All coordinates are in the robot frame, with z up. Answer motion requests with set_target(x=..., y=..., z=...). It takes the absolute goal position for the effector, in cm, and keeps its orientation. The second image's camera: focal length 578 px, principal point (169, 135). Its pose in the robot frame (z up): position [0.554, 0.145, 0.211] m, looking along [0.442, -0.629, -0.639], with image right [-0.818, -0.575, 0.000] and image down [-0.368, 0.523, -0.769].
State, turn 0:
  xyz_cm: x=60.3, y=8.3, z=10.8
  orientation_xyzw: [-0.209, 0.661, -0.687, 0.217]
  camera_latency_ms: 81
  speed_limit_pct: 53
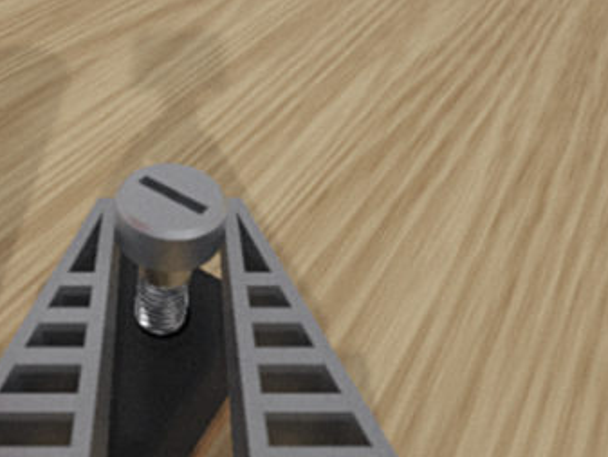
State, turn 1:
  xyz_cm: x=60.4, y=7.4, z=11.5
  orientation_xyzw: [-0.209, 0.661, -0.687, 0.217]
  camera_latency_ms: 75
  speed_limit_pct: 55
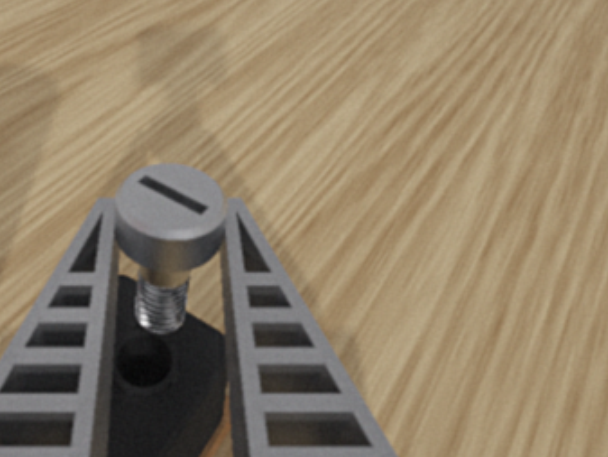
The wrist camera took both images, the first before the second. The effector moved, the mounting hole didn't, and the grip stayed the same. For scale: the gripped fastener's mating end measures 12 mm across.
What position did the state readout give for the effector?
x=60.4, y=7.4, z=11.5
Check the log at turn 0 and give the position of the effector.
x=60.3, y=8.3, z=10.8
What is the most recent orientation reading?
[-0.209, 0.661, -0.687, 0.217]
